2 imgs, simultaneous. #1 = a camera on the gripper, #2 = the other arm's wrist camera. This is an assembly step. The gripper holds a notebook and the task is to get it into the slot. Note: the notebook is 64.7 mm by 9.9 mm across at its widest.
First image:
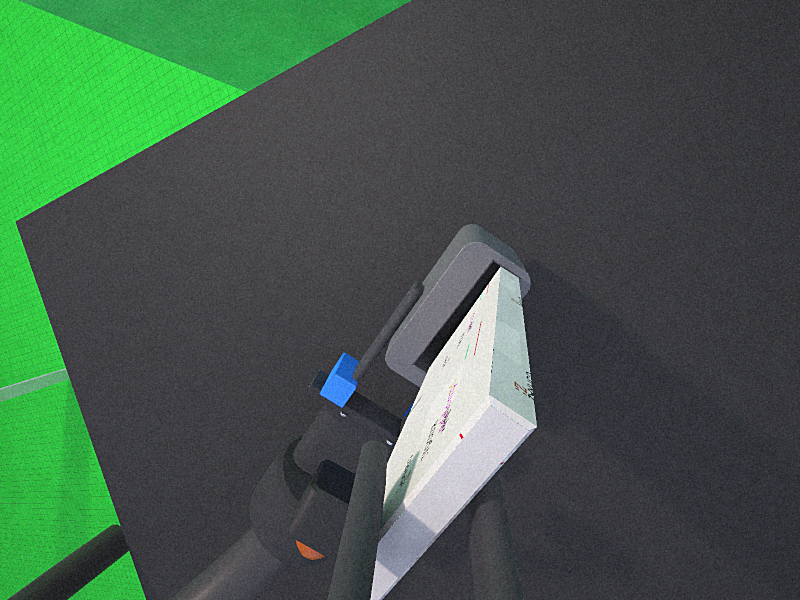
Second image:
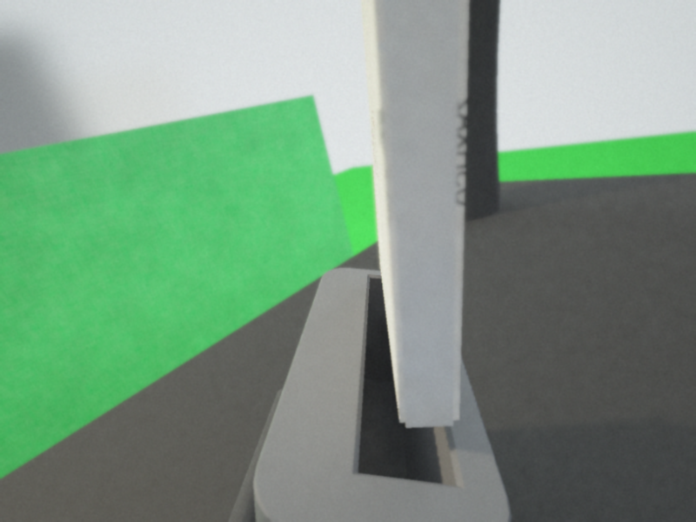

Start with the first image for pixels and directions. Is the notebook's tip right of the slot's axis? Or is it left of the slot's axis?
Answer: Right
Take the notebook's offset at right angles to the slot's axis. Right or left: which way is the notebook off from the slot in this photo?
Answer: It's off to the right.
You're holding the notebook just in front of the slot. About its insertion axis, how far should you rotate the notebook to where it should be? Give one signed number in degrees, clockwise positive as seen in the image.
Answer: +3°
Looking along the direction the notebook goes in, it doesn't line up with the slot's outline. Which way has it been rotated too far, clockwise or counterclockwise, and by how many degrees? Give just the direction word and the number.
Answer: counterclockwise 3
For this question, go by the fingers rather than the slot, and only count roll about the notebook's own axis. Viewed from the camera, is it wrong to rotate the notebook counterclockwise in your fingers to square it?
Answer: No
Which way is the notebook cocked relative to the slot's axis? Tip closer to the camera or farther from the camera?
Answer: Farther
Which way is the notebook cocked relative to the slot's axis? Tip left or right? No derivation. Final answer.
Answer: Right
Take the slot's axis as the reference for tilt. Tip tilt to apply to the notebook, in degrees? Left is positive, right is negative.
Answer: +7°
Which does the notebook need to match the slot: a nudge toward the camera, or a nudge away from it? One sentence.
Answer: It needs a nudge away from the camera.
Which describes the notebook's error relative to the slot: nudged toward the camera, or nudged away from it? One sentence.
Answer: It's nudged toward the camera.
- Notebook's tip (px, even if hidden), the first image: (471, 324)
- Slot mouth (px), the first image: (463, 324)
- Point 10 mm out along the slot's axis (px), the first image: (464, 333)
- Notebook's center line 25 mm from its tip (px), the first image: (467, 342)
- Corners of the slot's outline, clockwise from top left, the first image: (493, 261), (520, 279), (437, 380), (413, 365)
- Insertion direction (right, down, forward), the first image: [0.13, -0.34, 0.93]
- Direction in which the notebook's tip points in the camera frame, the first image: [0.26, -0.24, 0.93]
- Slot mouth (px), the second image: (397, 339)
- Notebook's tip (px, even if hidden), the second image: (406, 321)
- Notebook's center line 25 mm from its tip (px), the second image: (402, 228)
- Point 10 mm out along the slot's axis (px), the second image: (402, 305)
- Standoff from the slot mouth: 3.3 mm
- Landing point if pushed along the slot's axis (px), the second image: (405, 332)
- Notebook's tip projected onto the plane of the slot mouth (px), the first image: (471, 321)
